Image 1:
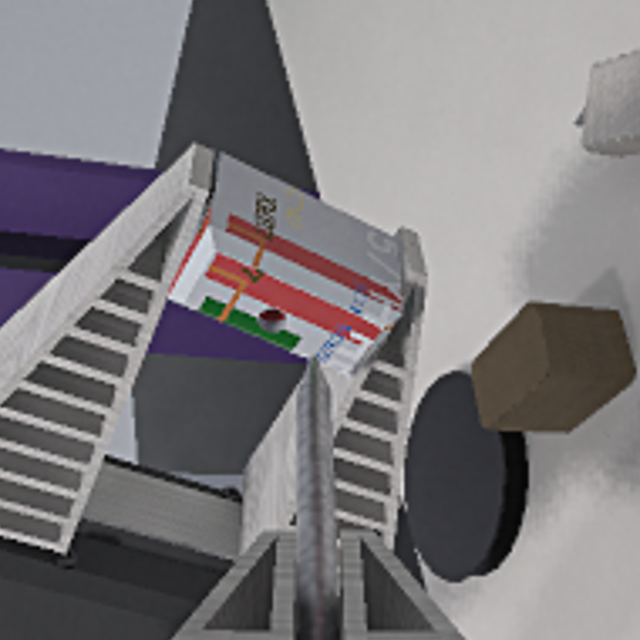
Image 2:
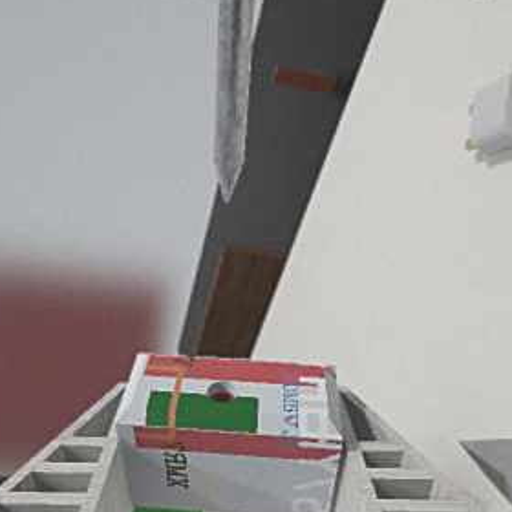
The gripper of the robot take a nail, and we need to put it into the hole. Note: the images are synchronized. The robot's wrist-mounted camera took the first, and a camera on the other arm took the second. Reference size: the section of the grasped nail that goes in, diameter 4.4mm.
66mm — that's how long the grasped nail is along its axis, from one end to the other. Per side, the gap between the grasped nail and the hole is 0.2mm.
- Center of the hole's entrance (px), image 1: (272, 320)
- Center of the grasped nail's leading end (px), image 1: (313, 356)
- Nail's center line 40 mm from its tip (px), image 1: (318, 626)
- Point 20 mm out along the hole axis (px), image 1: (265, 406)
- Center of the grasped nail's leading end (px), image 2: (226, 201)
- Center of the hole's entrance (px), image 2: (222, 391)
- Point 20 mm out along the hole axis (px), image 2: (220, 286)
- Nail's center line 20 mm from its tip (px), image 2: (233, 61)
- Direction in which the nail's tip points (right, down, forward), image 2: [-0.04, 0.77, 0.64]
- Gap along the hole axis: 25 mm
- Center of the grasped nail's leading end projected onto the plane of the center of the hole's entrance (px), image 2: (227, 329)
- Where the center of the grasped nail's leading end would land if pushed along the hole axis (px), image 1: (316, 247)
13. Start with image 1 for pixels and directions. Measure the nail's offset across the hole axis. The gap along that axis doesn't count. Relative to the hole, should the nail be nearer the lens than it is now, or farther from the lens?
Farther
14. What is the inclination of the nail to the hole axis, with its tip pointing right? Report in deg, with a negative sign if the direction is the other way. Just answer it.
-2
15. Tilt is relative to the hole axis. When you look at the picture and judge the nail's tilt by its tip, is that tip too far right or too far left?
The tip is too far left.
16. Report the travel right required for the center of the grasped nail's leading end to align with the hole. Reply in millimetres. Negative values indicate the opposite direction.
-6
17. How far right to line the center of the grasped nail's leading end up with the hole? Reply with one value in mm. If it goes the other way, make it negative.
-6
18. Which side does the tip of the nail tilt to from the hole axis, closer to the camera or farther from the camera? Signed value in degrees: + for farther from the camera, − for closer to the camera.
-4
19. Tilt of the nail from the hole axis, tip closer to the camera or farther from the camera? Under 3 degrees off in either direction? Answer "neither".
Closer
